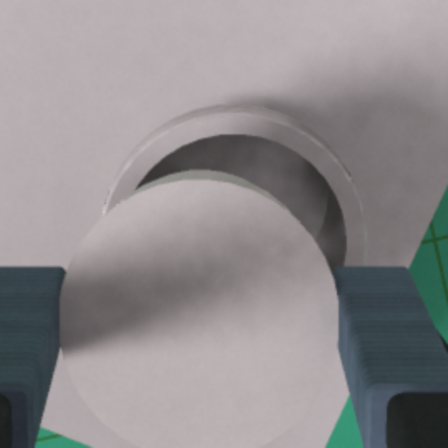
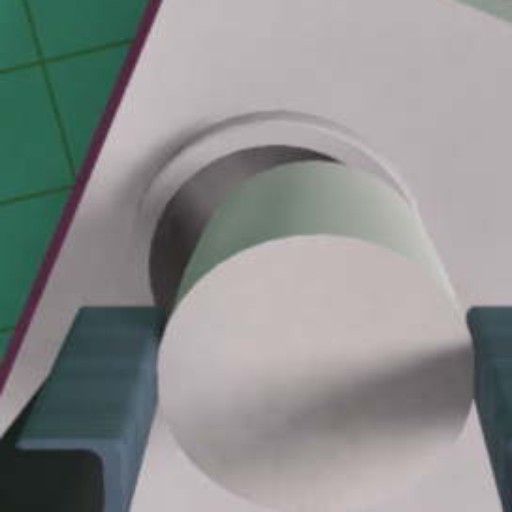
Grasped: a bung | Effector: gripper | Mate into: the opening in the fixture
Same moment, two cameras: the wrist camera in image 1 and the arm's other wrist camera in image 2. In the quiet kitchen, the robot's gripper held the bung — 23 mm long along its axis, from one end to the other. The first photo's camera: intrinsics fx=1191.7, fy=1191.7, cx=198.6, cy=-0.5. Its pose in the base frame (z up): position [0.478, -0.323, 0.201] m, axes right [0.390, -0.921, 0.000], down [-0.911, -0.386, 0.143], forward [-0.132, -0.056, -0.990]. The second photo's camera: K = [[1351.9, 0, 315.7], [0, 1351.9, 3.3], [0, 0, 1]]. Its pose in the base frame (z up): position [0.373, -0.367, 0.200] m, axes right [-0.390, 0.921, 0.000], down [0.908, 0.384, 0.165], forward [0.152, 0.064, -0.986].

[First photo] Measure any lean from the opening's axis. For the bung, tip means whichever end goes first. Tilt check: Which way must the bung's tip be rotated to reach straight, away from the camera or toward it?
The tip must be rotated 8° toward the camera.

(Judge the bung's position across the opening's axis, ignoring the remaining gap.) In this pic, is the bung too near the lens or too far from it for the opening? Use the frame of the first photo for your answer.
Too far

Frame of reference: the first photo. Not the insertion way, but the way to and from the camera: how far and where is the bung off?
1.8 mm too far from the camera
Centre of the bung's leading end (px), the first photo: x=201, y=271
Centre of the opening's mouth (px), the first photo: x=233, y=244
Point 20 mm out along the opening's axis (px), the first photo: x=238, y=302
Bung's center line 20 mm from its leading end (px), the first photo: x=199, y=313
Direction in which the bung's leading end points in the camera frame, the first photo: [0.01, -0.01, 1.00]
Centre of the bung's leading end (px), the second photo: x=313, y=268
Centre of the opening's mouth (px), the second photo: x=277, y=269
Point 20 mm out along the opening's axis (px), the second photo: x=271, y=337
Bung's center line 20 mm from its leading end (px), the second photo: x=316, y=362
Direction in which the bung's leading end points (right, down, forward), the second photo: [-0.01, -0.29, 0.96]
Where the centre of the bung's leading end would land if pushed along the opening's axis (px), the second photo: x=313, y=253
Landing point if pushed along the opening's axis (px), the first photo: x=201, y=258

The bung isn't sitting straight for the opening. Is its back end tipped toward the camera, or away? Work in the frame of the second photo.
Away

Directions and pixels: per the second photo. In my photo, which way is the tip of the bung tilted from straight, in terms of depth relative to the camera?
Toward the camera
